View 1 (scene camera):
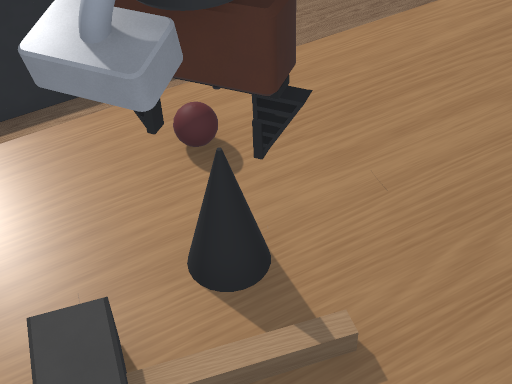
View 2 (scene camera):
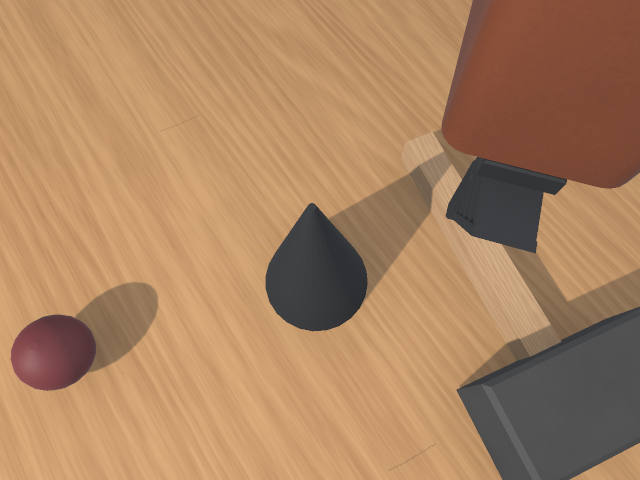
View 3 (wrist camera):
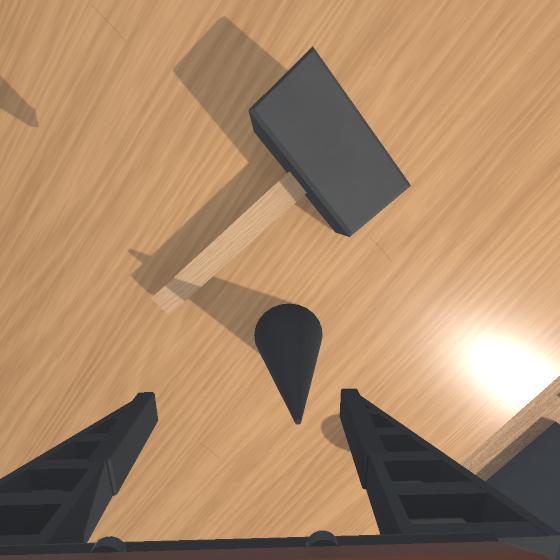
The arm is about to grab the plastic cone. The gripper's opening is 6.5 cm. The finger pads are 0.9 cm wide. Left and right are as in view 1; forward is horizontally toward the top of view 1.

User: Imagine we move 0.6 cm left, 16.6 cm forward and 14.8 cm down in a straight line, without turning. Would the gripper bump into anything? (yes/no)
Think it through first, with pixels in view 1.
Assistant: Path of the gripper's tip: (207, 140) to (223, 158)
Height above the table: 17.3 cm to 2.5 cm
Nothing is in the way.
Answer: no
